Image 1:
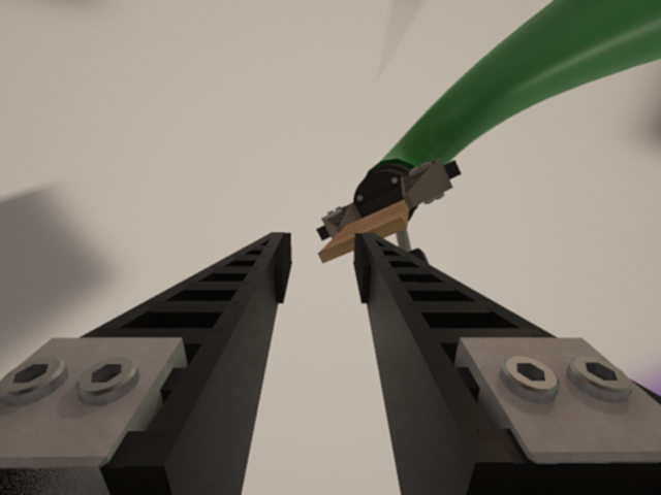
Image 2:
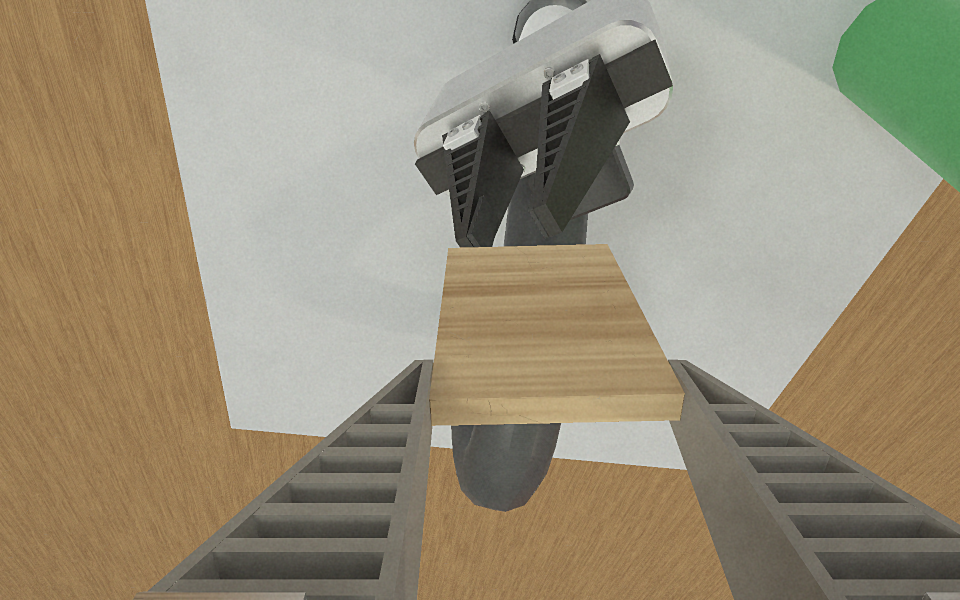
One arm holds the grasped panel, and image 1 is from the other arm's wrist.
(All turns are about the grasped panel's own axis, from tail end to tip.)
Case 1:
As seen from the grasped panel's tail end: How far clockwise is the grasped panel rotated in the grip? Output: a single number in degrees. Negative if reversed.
-2

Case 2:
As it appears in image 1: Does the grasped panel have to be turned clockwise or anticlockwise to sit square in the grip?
Anticlockwise

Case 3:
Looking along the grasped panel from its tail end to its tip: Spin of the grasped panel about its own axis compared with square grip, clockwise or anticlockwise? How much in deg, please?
2° anticlockwise

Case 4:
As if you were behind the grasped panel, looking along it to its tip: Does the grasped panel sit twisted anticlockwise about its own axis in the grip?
Yes
